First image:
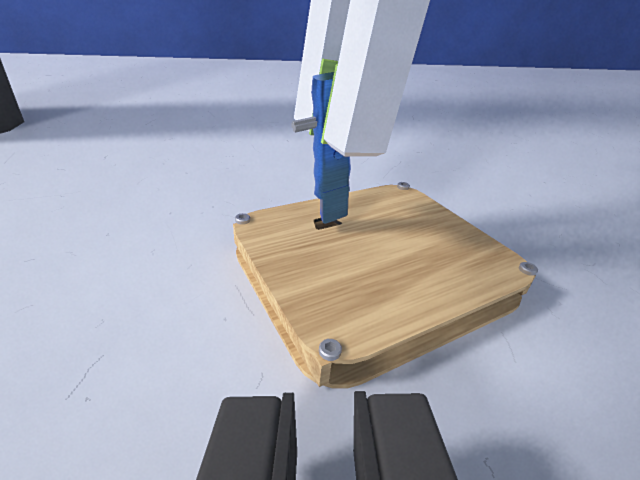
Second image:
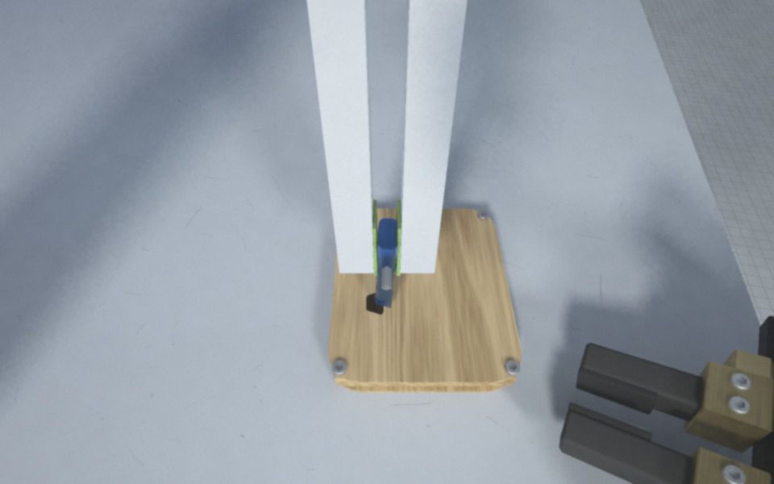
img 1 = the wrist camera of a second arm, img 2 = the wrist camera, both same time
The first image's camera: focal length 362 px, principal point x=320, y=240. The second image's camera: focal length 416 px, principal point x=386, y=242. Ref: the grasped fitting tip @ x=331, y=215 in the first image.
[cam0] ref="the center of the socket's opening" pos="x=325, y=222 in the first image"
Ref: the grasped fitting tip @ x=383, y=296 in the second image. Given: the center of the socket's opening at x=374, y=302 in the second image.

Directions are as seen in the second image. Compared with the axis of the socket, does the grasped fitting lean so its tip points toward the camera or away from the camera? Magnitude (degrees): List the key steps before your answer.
If it were straight, the grasped fitting would be seen about 30° from end-on
It's seen about 24° from end-on
Its top leans 30 - 24 = 6° toward the camera, so its tip points away from the camera
Answer: Away, 6°
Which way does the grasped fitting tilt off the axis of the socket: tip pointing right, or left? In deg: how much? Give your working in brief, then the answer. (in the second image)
Tip at x=383, y=296
50 mm back along its center line: x=387, y=236
If it were straight, that would be at x=382, y=222
The difference has a component of 4.7 px right
At about 2.92 px/mm, that's 4.7 / 2.92 = 1.6 mm
Its top leans asin(1.6 / 50) = 2° that way, so its tip points left
Answer: Left, 2°
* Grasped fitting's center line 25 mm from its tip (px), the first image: x=332, y=156
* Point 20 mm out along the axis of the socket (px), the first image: x=329, y=177
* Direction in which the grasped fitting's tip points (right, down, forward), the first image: [0.01, 0.77, 0.64]
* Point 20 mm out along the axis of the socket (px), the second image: x=373, y=278
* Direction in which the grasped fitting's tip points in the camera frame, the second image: [-0.04, 0.52, 0.85]
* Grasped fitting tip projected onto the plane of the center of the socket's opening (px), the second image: x=383, y=302
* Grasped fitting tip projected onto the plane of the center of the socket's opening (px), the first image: x=330, y=227
